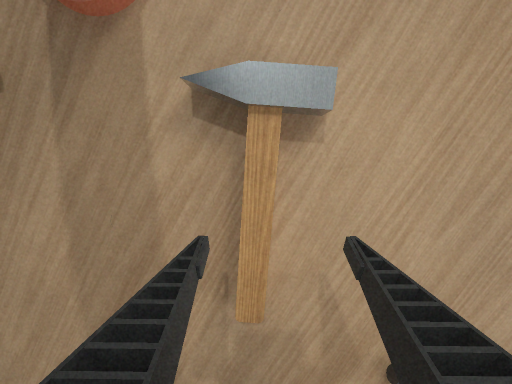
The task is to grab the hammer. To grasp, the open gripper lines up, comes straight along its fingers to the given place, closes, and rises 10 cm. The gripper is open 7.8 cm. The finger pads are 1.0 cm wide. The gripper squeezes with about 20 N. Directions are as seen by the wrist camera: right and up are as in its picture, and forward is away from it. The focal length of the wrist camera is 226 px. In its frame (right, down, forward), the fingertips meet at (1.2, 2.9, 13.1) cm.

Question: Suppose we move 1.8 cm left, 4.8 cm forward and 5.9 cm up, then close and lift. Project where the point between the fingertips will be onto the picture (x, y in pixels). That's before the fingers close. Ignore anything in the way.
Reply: (247, 153)

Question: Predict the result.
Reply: It swings in the fingers, since they grip too far from its center of mass.

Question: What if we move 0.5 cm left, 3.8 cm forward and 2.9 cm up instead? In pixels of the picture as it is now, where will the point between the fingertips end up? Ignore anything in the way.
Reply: (264, 191)

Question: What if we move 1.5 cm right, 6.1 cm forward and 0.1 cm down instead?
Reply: (288, 227)
